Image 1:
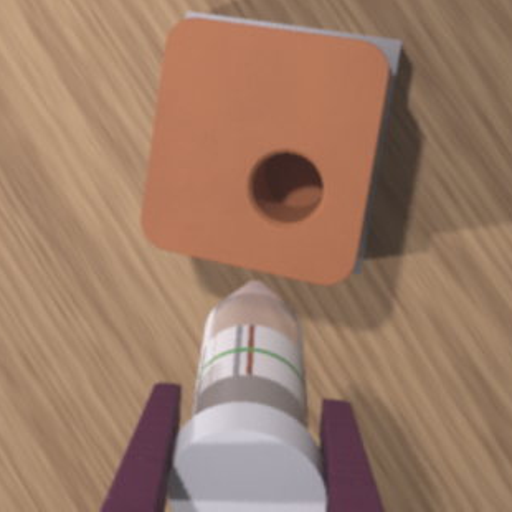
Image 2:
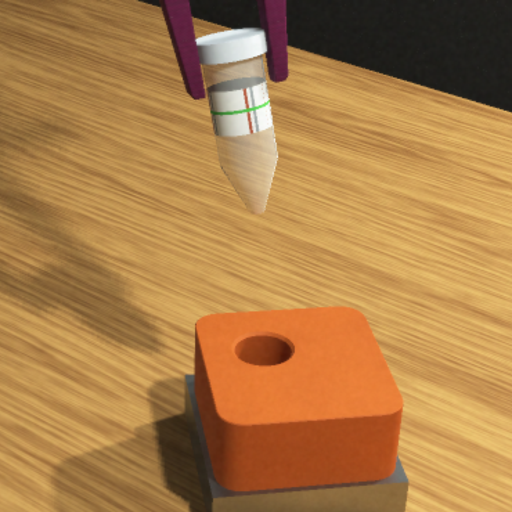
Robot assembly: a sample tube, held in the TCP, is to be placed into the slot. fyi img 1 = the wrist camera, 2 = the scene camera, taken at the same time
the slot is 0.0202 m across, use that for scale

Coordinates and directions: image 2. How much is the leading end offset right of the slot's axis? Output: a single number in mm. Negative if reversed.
-4

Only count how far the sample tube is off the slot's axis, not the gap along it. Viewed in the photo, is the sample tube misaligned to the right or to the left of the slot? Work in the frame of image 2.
Left

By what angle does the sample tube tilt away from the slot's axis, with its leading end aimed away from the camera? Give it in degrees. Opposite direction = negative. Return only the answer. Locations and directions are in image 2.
-10

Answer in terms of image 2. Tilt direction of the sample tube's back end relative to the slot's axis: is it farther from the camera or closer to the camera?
Farther

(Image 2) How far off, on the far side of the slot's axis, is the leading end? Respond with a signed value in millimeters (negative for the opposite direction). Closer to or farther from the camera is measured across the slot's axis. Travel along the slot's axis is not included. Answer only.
15

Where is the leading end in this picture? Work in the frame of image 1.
[256, 290]

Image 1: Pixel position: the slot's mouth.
[286, 188]

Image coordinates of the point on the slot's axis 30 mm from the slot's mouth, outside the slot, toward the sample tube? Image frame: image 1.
[272, 208]

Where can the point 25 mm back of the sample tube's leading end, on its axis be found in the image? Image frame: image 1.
[252, 357]

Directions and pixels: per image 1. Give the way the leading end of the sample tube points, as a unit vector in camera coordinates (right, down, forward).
[0.14, -0.30, 0.94]

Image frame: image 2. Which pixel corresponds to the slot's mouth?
[263, 348]

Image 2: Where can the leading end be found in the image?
[257, 212]

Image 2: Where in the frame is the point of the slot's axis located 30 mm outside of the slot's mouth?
[266, 274]

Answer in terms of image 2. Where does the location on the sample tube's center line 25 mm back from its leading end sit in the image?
[245, 140]

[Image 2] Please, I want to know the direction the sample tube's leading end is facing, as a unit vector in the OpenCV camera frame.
[0.16, 0.90, 0.41]

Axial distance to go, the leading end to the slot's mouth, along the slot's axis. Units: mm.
45 mm

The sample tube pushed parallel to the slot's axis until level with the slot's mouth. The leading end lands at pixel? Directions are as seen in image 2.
[252, 324]

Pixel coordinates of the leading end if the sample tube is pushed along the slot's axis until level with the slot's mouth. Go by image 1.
[281, 243]
